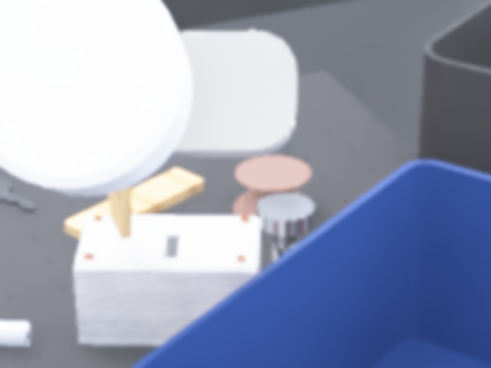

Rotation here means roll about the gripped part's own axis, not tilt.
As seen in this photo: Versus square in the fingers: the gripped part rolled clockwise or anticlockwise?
anticlockwise
